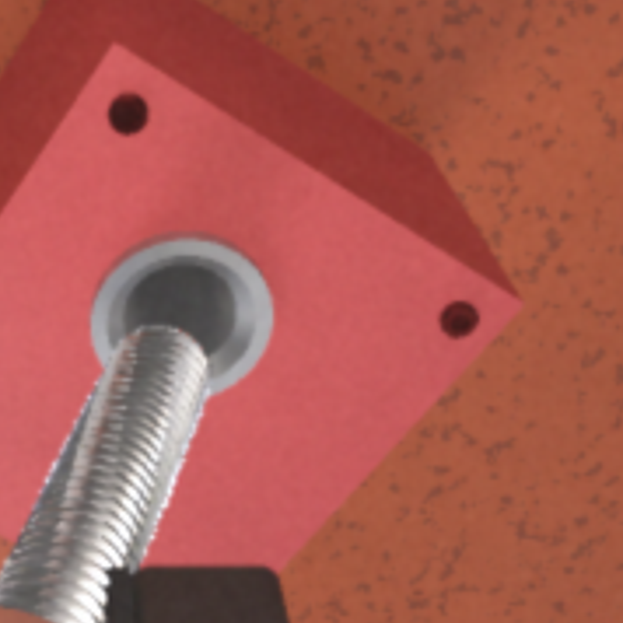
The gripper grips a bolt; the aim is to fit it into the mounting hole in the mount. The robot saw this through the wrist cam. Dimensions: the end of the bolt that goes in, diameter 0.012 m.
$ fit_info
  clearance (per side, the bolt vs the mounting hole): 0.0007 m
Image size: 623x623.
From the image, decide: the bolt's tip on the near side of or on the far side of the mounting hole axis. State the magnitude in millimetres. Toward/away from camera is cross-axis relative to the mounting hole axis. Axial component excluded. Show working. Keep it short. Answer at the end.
Leading end at [161, 370], mounting hole at [181, 323]
Gap along the axis ≈ 7.3 mm
Pushed straight in, it lands at [156, 339]
Its miss has a component of 9.9 px to the far side
Scale that way ≈ 7.53 px/mm
Offset = 9.9 / 7.53 = 1.3 mm
Answer: Far side, 1.3 mm

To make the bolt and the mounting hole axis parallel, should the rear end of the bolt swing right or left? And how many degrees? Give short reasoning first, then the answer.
Leading end at [161, 370]
30 mm back along its center line: [95, 516]
If it were straight, that would be at [189, 523]
The difference has a component of 91.0 px left
At about 10.31 px/mm, that's 91.0 / 10.31 = 8.8 mm
Its rear end leans asin(8.8 / 30) = 17° that way, so its leading end points right
Answer: Right, 17°
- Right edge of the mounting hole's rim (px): [238, 311]
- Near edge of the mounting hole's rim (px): [171, 273]
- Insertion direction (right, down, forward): [0.01, -0.58, 0.82]
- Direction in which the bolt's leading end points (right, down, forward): [0.31, -0.56, 0.77]
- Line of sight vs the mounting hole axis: 29°
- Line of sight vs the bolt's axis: 31°
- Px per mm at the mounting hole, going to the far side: 7.6
